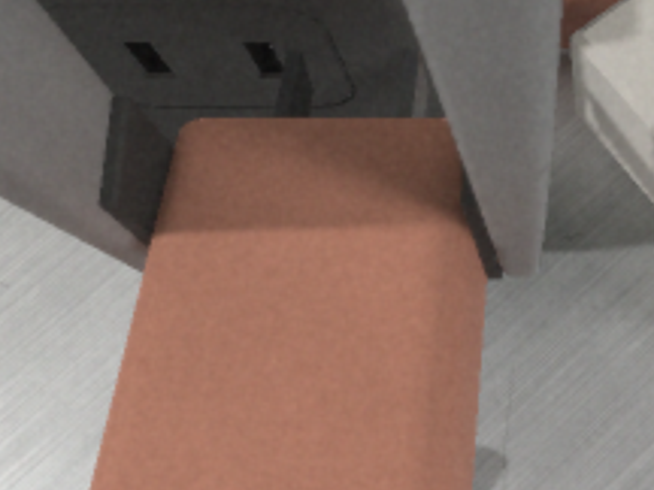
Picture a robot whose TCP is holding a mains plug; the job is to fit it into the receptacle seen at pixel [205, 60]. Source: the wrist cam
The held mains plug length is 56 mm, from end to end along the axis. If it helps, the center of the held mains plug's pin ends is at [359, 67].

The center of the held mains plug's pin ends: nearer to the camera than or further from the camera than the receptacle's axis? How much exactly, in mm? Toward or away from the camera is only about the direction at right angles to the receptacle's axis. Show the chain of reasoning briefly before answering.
Tip at [359, 67], receptacle at [205, 60]
Gap along the axis ≈ 1.0 mm
Pushed straight in, it lands at [359, 59]
Its miss has a component of 20.9 px nearer to the camera
Scale that way ≈ 4.13 px/mm
Offset = 20.9 / 4.13 = 5.1 mm
So: Nearer, 5.1 mm

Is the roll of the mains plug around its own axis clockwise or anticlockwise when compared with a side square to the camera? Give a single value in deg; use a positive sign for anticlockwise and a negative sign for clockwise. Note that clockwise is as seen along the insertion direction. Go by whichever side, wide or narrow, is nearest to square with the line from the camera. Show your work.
Across its tip, its midline runs from [294, 67] to [424, 67]
Square to the camera, that would run from [292, 54] to [424, 80]
So it's rolled about 16° anticlockwise
So: 16

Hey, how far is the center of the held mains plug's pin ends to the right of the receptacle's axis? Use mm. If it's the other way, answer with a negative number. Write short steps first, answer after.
Tip at [359, 67], receptacle at [205, 60]
Gap along the axis ≈ 1.0 mm
Pushed straight in, it lands at [359, 59]
Its miss has a component of 153.9 px to the right
Scale that way ≈ 9.57 px/mm
Offset = 153.9 / 9.57 = 16.1 mm
So: 16.1

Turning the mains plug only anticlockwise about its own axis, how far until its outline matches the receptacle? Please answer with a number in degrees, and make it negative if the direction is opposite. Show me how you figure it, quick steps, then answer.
Across its tip, its midline runs from [294, 67] to [424, 67]
Matched to the receptacle, that would run from [294, 67] to [424, 67]
So it's rolled about 0°
So: 0

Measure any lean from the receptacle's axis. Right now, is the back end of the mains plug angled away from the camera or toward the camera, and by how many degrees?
Toward the camera, 16 degrees

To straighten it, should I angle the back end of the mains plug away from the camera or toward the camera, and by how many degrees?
Away from the camera, 16 degrees

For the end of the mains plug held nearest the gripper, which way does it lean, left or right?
left

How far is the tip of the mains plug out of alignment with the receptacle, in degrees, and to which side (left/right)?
5 degrees, right

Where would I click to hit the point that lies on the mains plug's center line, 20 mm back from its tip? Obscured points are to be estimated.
[336, 215]

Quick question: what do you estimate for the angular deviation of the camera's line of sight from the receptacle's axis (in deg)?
64 degrees

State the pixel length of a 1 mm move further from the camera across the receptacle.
4.1

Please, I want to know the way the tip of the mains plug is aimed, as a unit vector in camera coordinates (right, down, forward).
[0.00, -0.85, 0.53]
